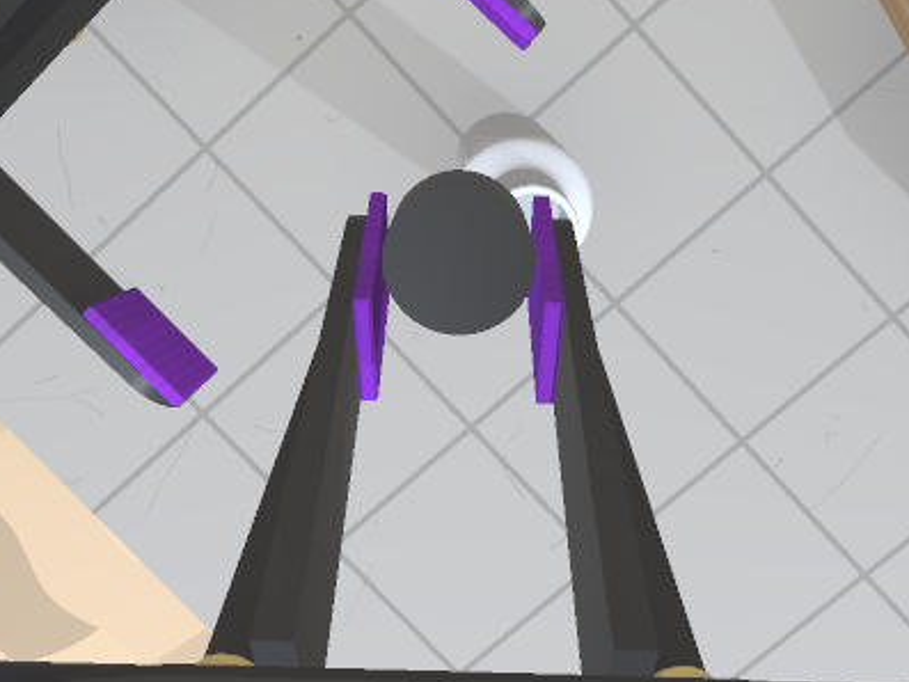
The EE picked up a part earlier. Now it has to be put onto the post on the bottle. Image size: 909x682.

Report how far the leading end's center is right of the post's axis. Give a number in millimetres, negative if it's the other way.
-12
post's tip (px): (532, 232)
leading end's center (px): (459, 237)
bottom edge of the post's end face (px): (531, 278)
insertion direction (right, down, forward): [0.02, -0.12, 0.99]

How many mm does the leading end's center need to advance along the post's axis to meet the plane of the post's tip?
Hard to tell from nearly end-on: about 0 to 11 mm. A look from the side would settle it.
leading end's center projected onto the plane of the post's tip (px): (459, 233)
